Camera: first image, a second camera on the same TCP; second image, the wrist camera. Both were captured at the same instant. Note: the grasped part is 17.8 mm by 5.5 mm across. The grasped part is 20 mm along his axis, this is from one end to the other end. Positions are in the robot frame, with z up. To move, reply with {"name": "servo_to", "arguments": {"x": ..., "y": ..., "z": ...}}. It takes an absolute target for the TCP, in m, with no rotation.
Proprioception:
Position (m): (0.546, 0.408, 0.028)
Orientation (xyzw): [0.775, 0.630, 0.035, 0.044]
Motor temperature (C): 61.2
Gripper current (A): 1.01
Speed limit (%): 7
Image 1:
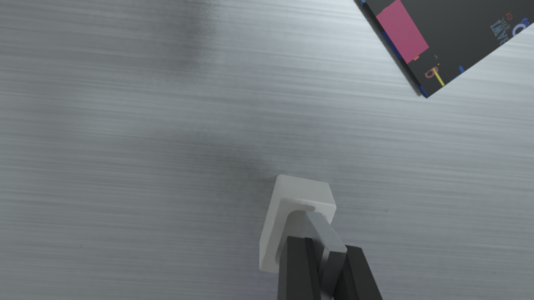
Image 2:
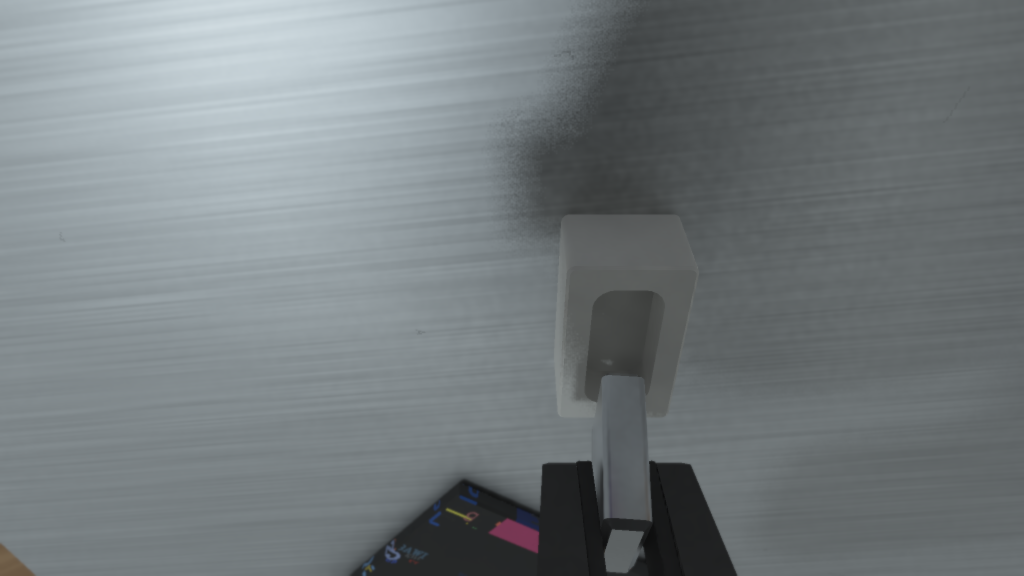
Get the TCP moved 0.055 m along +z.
{"name": "servo_to", "arguments": {"x": 0.546, "y": 0.408, "z": 0.083}}

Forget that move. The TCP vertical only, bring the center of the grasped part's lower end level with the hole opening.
{"name": "servo_to", "arguments": {"x": 0.546, "y": 0.408, "z": 0.023}}

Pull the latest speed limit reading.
7%
